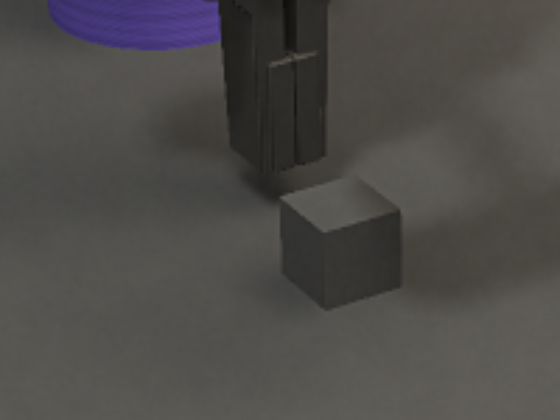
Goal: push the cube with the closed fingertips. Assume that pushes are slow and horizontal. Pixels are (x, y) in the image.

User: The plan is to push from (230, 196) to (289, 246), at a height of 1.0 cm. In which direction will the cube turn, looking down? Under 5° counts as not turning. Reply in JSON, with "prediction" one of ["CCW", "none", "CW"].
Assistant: {"prediction": "CCW"}
